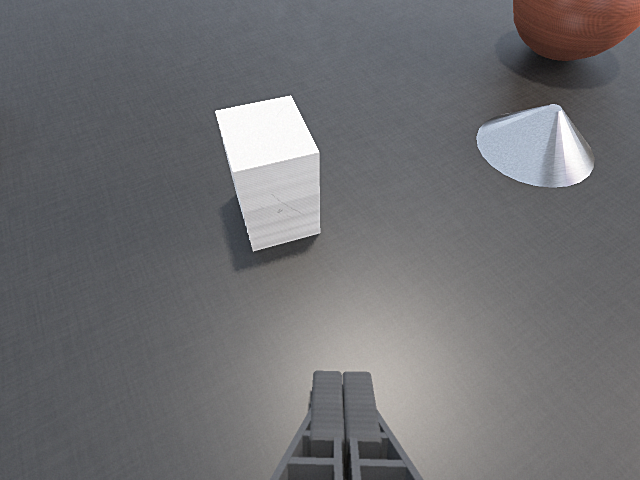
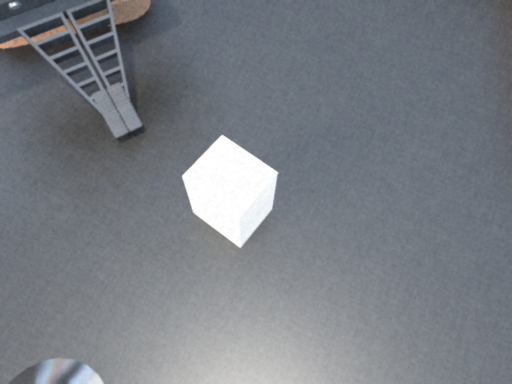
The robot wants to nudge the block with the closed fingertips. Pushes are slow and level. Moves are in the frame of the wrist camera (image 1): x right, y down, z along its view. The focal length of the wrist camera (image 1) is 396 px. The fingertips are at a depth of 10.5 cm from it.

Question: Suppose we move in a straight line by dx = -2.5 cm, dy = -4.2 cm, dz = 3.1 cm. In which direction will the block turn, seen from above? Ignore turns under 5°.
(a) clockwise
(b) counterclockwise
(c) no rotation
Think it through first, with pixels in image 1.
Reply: The push goes from (341, 388) to (265, 233).
In image 1, it goes mostly up.
The center of mass is at (271, 176). Projected to the push's height, it's at (275, 204).
The push's line passes left of the center of mass.
Pushing up, left of the center of mass, turns it clockwise.
Answer: a
